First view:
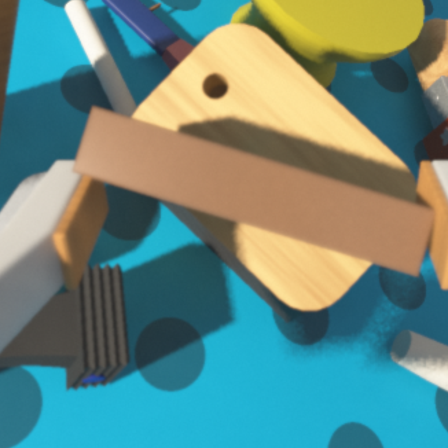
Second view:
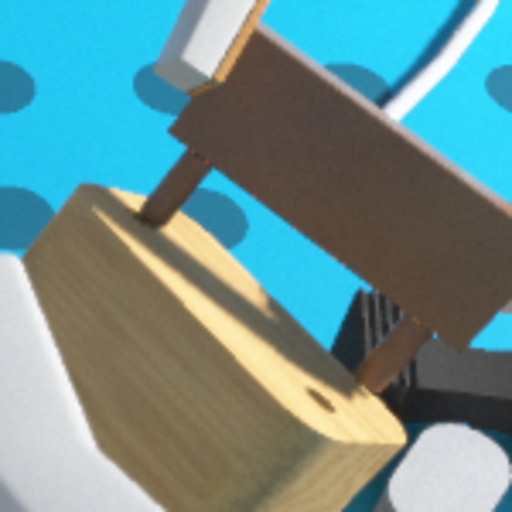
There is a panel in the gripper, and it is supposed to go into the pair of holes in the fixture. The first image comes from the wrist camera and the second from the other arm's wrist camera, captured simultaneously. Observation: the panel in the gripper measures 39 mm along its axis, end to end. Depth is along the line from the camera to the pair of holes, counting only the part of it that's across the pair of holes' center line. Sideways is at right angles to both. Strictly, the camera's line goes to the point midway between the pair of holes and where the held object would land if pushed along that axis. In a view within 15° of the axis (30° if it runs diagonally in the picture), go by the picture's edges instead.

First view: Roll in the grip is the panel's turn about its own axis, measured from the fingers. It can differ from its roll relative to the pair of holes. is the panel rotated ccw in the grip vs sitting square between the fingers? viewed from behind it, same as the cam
no
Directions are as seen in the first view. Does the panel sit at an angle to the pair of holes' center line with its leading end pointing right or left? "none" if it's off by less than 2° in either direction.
none
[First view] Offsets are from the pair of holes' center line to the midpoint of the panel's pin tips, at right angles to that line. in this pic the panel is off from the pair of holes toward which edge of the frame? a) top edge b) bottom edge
b
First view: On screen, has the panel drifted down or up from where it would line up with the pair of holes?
Down
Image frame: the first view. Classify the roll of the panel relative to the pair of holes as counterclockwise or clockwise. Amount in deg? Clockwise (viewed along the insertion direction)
27° counterclockwise
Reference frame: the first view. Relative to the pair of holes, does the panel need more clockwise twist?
Yes.
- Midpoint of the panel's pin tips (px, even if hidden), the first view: (257, 192)
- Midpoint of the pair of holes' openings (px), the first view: (286, 153)
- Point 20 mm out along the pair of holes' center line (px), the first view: (289, 146)
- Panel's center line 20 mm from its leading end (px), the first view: (256, 191)
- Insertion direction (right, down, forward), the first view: [0.00, 0.05, 1.00]
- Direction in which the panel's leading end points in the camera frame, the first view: [-0.01, 0.05, 1.00]
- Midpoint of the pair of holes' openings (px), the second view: (226, 304)
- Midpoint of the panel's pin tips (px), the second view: (256, 300)
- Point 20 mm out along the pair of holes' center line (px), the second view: (301, 217)
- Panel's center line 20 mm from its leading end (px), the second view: (328, 215)
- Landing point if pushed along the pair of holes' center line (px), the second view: (252, 305)
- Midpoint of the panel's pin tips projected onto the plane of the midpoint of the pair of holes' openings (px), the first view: (257, 192)
